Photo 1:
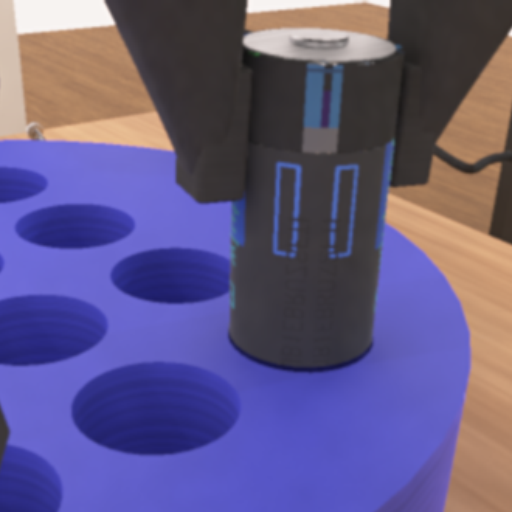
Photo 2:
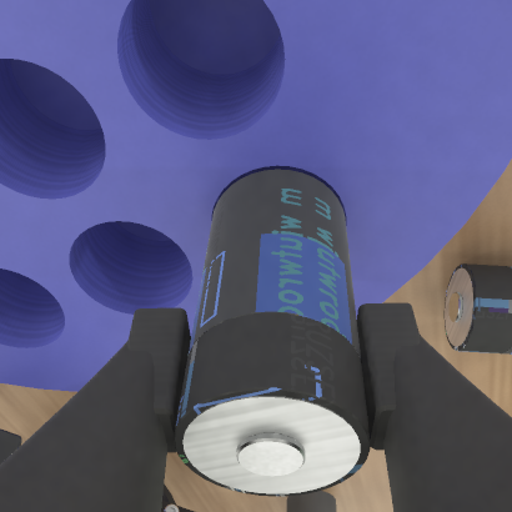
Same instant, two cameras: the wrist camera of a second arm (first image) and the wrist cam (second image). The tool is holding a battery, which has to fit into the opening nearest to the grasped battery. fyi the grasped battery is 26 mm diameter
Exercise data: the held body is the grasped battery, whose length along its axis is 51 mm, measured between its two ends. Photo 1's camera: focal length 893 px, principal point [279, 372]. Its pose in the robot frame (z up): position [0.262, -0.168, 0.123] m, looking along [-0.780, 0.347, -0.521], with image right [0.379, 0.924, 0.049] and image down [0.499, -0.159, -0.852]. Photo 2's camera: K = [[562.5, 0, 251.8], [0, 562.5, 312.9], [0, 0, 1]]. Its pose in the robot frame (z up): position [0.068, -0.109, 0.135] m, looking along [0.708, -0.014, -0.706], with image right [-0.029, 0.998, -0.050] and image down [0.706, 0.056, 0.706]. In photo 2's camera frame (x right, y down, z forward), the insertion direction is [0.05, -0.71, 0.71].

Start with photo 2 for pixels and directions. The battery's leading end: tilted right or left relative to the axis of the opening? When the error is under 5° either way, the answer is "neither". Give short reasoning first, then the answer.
Leading end at [278, 227]
50 mm back along its center line: [270, 450]
If it were straight, that would be at [272, 452]
The difference has a component of 1.2 px left
At about 7.54 px/mm, that's 1.2 / 7.54 = 0.2 mm
Its rear end leans asin(0.2 / 50) = 0° that way
=> neither
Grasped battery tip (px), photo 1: [300, 332]
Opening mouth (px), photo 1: [300, 334]
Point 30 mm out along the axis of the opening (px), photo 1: [311, 174]
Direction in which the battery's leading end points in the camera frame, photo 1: [-0.04, 0.86, 0.52]
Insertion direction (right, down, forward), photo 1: [-0.05, 0.85, 0.52]
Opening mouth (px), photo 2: [278, 225]
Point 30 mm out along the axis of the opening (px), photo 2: [275, 338]
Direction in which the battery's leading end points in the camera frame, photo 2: [0.05, -0.70, 0.71]
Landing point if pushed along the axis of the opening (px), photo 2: [278, 225]
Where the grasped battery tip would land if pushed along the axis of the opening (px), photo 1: [300, 334]
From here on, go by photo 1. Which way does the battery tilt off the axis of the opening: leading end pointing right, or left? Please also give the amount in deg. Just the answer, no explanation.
0°
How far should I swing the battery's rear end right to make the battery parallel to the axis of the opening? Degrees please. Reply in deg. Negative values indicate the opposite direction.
0
